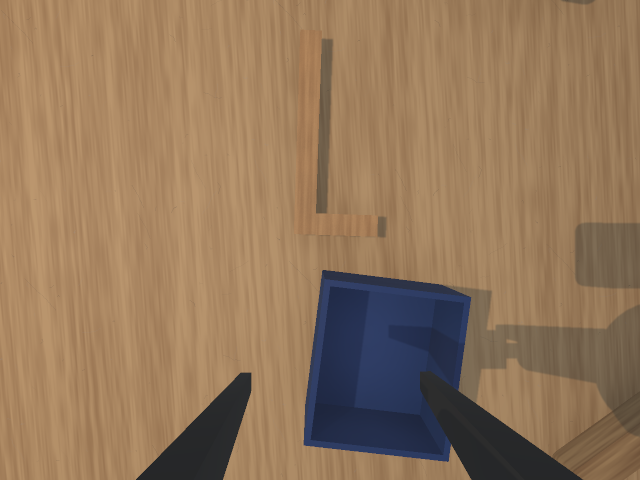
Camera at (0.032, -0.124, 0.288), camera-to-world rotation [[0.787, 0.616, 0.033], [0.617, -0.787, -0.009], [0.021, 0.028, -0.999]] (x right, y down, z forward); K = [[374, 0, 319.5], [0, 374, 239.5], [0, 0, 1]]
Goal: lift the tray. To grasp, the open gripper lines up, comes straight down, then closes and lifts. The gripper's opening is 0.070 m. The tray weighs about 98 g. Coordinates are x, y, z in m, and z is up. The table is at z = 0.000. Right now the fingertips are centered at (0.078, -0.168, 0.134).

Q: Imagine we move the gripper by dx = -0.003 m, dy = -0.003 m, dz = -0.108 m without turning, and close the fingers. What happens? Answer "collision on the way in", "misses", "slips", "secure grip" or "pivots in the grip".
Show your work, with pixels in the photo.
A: Open fingertips: (269, 319) and (369, 318)
Their height above the table: 0.026 m
Way in: clear.
The fingers overlap it by 0.029 m from their tips.
Width at the pads: 0.004 m
Once gripped, the pads press on it head-on.
Weight: about 98 g
Center of mass: (378, 353), 0.050 m horizontally from the middle of where it's gripped
The pads can hold that.
Answer: secure grip
